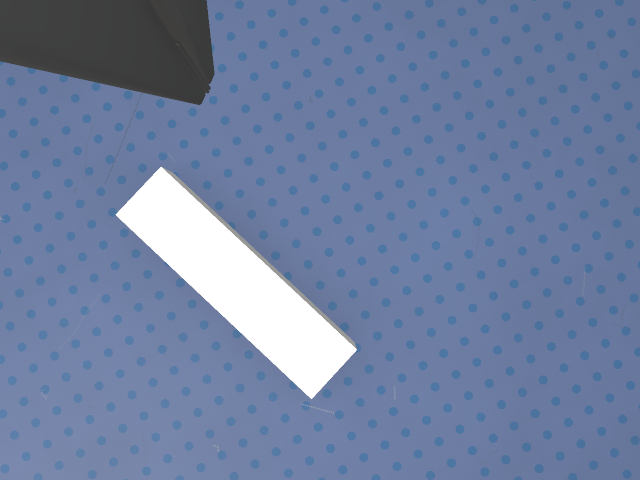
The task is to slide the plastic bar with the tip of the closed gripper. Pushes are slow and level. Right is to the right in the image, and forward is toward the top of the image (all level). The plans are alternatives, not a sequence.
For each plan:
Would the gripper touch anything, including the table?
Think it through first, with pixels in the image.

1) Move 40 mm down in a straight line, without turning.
Path of the gripper's tip: [186, 81] to [226, 132]
Height above the table: 97 mm to 57 mm
Nothing is in the way.
Answer: No.

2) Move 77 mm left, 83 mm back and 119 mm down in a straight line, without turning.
Path of the gripper's tip: [186, 81] to [120, 328]
Height above the table: 97 mm to -22 mm
After 134 mm, a finger hits the table at [136, 311].
Answer: Yes.

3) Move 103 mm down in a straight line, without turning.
Path of the gripper's tip: [186, 81] to [257, 170]
Height above the table: 97 mm to -7 mm
After 97 mm, a finger hits the table at [265, 173].
Answer: Yes.
